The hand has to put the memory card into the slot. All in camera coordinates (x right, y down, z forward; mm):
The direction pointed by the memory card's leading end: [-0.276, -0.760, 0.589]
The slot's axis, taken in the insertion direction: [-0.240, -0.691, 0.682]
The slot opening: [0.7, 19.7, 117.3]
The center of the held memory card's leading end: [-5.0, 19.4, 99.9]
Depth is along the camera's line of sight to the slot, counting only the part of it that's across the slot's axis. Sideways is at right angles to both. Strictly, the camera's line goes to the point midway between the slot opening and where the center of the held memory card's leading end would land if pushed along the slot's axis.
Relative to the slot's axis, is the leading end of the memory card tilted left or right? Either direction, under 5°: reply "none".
none
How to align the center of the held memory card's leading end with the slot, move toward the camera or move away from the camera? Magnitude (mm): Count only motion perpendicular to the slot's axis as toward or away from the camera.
away, 14 mm
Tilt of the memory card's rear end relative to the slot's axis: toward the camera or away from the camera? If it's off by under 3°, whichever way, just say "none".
away
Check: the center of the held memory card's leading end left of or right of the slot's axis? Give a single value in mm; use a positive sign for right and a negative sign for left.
-7
